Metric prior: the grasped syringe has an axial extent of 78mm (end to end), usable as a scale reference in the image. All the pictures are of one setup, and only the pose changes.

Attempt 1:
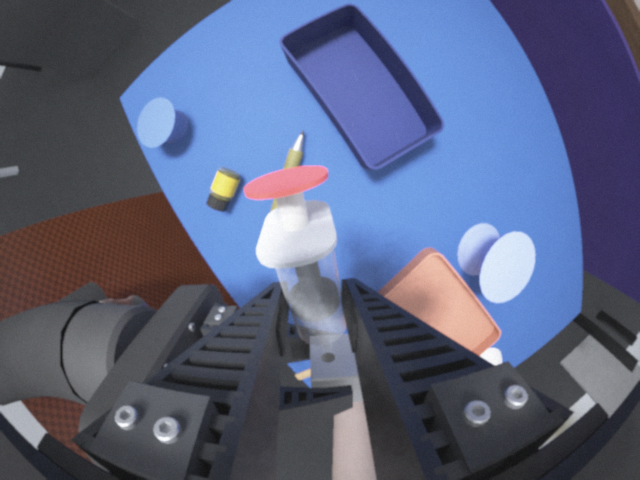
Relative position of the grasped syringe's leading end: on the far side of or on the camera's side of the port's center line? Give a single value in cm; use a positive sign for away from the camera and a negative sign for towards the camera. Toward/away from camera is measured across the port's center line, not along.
0.0
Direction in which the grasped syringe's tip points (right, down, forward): [0.17, 0.86, 0.49]

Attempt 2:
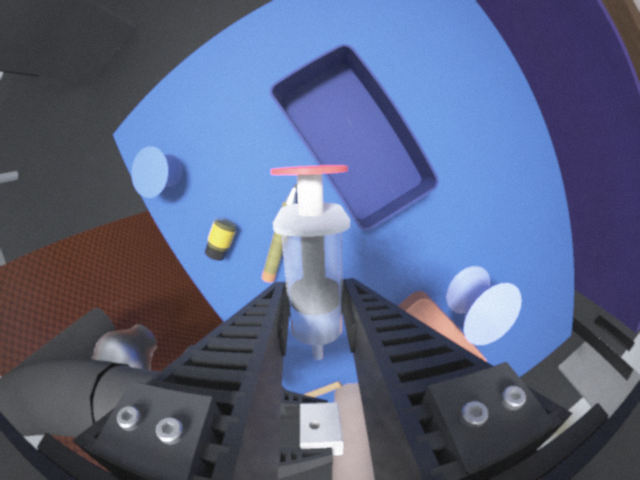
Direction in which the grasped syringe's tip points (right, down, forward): [0.03, 0.95, 0.32]

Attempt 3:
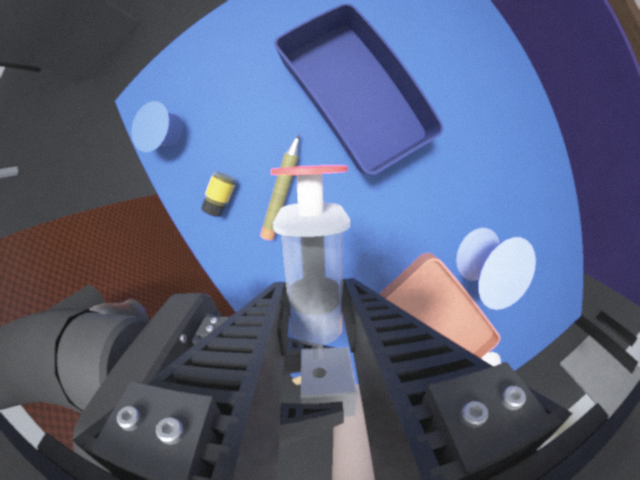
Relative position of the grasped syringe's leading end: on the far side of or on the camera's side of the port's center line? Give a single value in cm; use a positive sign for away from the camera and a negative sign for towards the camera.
0.0
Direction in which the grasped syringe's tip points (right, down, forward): [0.03, 0.95, 0.32]

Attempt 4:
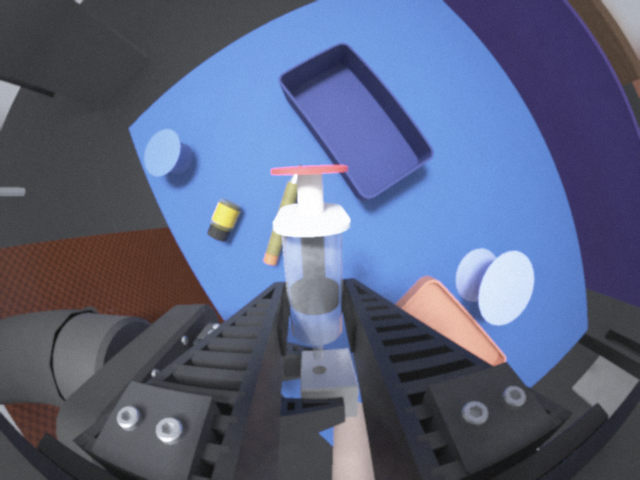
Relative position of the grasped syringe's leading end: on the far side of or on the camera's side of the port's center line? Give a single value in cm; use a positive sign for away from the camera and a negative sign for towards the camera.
-0.2
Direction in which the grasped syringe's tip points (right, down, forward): [0.03, 0.95, 0.32]

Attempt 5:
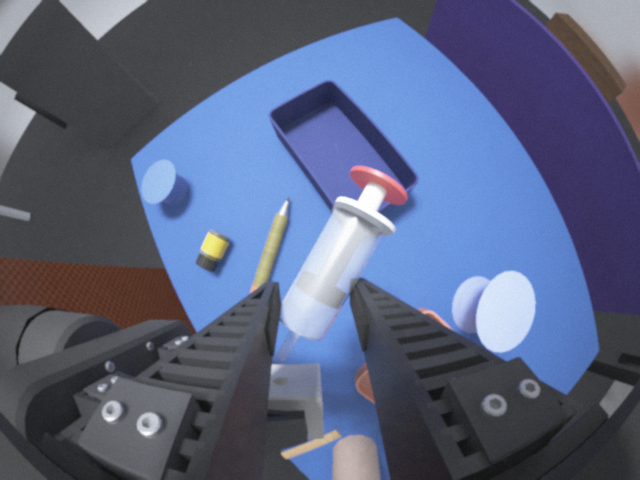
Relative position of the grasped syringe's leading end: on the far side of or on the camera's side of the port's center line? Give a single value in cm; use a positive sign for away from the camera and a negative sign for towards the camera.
0.2
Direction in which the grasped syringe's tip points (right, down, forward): [-0.49, 0.87, -0.03]

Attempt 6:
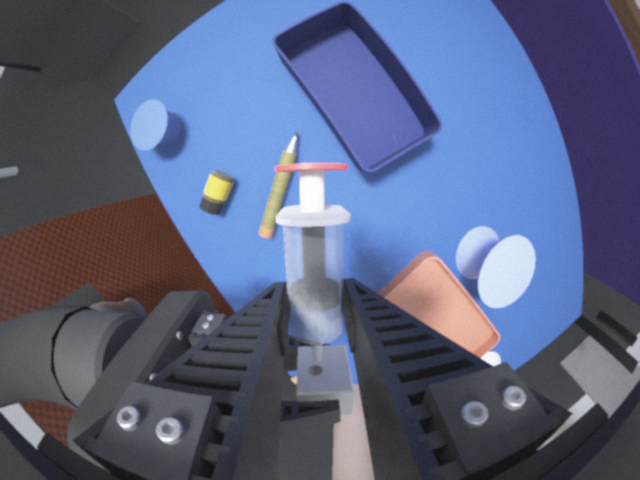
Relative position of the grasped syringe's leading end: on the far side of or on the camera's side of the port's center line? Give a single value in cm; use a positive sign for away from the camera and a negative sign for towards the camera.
-0.2
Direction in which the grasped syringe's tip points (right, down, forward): [0.02, 0.97, 0.24]

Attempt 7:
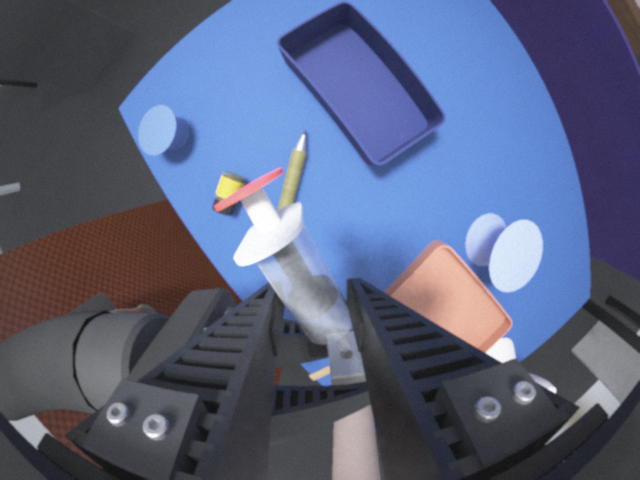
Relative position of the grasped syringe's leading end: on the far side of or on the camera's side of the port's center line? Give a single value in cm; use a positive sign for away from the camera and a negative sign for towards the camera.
-0.4
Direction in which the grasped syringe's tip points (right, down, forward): [0.43, 0.82, 0.36]

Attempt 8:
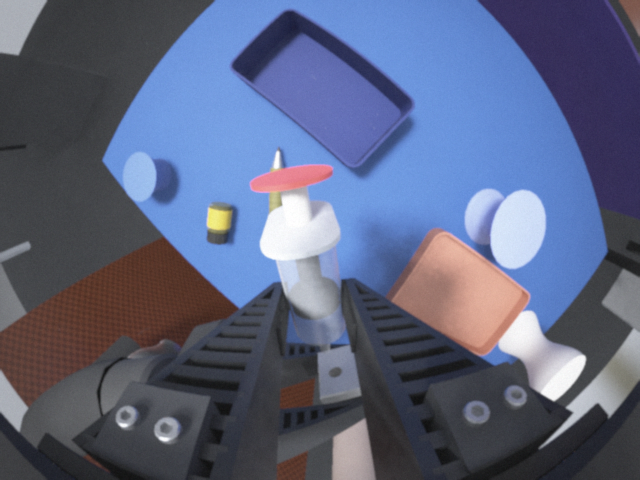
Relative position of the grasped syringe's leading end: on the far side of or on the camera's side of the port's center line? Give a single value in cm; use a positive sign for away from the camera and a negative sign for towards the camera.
0.2
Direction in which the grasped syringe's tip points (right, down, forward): [0.14, 0.88, 0.45]
